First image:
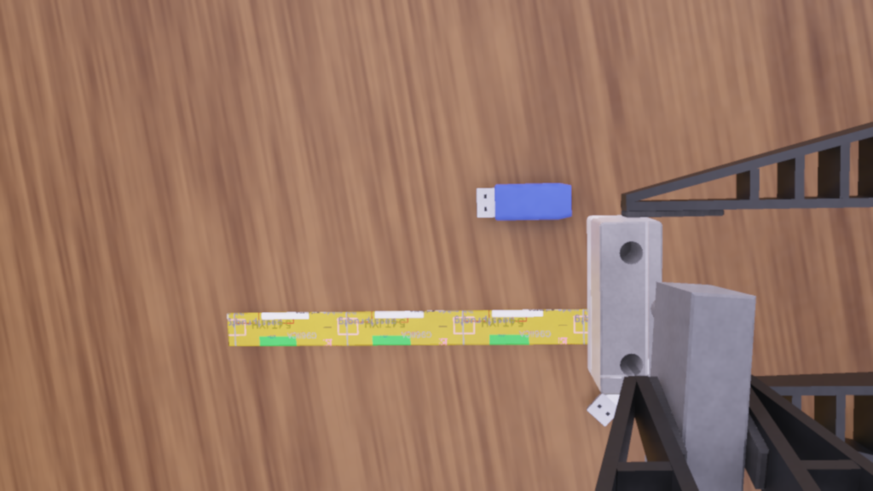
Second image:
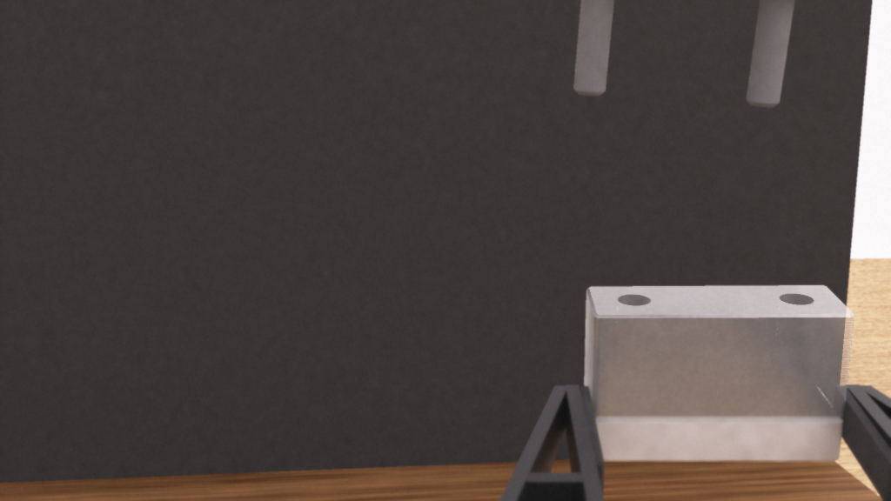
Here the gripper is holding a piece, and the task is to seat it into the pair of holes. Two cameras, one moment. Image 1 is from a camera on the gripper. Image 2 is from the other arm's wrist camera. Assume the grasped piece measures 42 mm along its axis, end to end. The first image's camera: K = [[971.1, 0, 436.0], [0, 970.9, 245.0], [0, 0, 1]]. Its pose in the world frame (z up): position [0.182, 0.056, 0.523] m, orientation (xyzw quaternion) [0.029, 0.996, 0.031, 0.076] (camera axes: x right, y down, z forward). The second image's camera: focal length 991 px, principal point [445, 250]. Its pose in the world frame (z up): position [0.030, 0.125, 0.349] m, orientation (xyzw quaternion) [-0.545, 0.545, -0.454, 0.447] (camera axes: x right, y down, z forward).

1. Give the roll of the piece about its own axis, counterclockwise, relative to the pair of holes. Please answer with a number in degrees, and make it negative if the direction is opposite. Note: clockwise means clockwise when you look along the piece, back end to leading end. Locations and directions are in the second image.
-4.3
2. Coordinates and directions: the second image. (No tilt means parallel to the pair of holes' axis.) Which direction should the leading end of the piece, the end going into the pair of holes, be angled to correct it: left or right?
right
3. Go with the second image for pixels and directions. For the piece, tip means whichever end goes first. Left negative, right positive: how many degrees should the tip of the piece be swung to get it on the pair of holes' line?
3.9°
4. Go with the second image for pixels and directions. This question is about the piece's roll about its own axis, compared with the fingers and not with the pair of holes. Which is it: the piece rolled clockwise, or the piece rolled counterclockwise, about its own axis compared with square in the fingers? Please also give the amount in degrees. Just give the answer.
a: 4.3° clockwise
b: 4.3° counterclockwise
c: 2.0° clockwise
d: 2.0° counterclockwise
a
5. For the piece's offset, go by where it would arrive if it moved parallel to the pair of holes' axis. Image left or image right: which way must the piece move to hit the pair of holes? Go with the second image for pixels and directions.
Image right
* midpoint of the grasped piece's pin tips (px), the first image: [658, 374]
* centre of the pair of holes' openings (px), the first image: [631, 309]
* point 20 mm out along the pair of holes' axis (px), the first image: [648, 325]
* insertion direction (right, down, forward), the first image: [0.04, -0.09, 1.00]
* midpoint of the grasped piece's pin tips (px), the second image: [674, 99]
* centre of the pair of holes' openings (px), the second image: [715, 299]
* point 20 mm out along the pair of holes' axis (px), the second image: [723, 168]
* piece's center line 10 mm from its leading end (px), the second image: [683, 27]
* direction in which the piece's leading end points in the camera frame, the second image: [-0.05, 0.95, 0.30]
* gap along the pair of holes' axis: 30.0 mm
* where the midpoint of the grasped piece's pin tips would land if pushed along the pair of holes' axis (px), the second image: [665, 299]
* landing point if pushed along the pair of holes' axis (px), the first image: [631, 343]
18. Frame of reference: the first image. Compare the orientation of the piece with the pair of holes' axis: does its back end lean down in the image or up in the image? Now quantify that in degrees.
3.9° up
